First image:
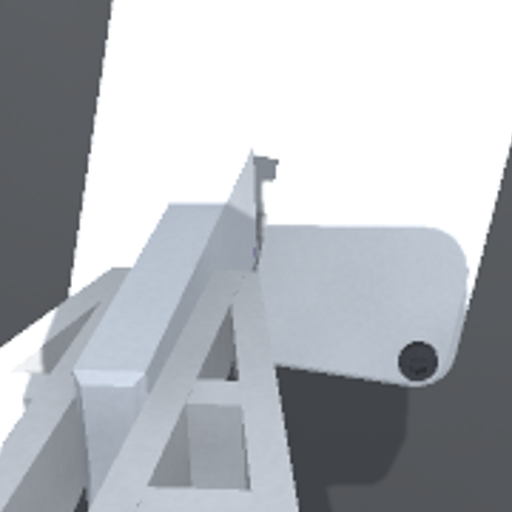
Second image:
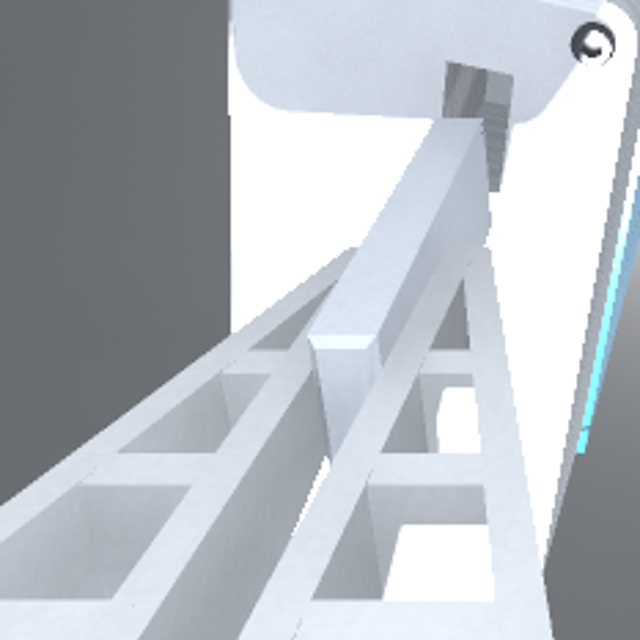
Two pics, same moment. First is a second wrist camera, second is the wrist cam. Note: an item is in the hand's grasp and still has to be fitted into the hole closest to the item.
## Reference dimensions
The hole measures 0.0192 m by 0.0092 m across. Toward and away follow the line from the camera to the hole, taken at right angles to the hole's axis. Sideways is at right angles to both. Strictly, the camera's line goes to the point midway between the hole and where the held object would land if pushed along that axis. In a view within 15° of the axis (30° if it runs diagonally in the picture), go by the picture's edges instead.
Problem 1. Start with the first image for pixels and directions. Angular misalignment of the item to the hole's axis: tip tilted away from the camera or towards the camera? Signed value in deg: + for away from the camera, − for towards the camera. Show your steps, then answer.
If it were straight, the item would be seen about 24° from end-on
It's seen about 30° from end-on
Its rear end leans 30 - 24 = 6° away from the camera, so its tip points towards the camera
Answer: -6
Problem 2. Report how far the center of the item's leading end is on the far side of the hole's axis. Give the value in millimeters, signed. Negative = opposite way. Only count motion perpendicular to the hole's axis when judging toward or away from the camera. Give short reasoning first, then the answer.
The first image: tip at (232, 197), hole at (232, 217)
The second image: tip at (465, 170), hole at (473, 129)
Let g be the gap along the axis, d the offset away from the first image's camera, and s the offset to the right in the first image
s ≈ -0.8 mm
In the first image it looks -2.5 mm out along the axis: 0.42 g + 0.91 d + 0.01 s = -2.5
In the second image it looks 5.4 mm out along the axis: 0.56 g - 0.8 d + 0.22 s = 5.4
Solving: g = 3.6 mm, d = -4.4 mm
Answer: -4.4
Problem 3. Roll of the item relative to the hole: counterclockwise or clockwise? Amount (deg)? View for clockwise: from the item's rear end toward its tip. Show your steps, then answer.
Across its tip, its midline runs from (215, 197) to (249, 198)
Matched to the hole, that would run from (215, 194) to (249, 201)
So it's rolled about 11° counterclockwise
Answer: 11 degrees counterclockwise
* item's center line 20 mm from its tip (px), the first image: (195, 277)
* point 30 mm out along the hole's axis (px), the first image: (198, 329)
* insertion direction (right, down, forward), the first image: [-0.09, -0.30, 0.95]
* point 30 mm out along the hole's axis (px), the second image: (395, 258)
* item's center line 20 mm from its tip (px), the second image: (429, 246)
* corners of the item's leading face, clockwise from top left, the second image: (444, 121), (478, 121), (486, 217), (453, 217)
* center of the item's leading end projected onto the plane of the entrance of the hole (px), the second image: (473, 157)
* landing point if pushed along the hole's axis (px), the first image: (235, 187)
